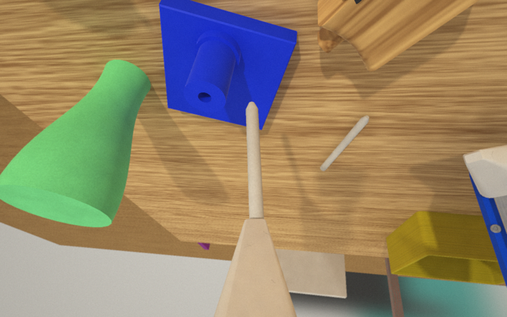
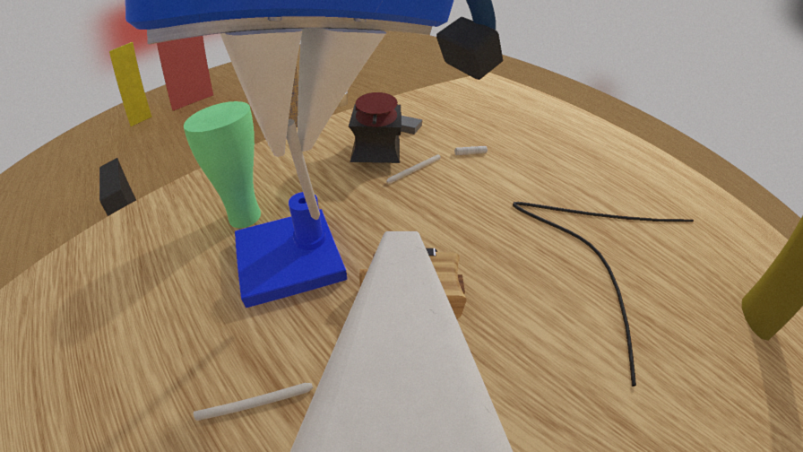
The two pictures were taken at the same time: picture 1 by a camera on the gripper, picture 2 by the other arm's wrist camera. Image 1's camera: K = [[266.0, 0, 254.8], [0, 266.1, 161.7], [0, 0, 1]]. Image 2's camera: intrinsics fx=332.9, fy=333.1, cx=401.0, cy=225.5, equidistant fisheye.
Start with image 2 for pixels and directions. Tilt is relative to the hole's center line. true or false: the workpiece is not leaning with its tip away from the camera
false
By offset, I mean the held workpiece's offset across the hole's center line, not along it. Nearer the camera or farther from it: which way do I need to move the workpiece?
Farther from it.
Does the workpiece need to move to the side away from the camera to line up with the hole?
Yes
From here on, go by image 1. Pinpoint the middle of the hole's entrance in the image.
(204, 97)
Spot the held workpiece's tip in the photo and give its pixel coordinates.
(251, 103)
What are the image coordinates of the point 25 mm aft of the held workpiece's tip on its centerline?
(253, 153)
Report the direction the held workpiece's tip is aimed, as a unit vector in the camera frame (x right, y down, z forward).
[-0.04, -0.92, 0.40]
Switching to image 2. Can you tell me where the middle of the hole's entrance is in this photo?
(302, 200)
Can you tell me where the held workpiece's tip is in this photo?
(316, 217)
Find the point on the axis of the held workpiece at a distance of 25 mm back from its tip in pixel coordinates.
(308, 191)
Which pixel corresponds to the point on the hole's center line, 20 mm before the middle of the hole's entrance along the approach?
(298, 175)
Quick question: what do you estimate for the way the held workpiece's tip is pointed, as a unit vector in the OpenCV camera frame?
[-0.01, 0.57, 0.82]
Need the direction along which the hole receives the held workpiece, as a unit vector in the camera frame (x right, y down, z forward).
[-0.05, 0.74, 0.68]
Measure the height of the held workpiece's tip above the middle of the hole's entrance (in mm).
1.0 mm
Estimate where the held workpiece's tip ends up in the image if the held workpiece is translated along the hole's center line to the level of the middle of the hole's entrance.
(316, 219)
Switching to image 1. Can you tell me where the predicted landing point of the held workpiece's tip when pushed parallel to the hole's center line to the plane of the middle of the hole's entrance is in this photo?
(251, 101)
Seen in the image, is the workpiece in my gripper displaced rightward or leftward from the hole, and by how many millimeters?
Rightward, 21.4 mm
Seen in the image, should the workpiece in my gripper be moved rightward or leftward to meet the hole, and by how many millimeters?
Leftward, 21.4 mm
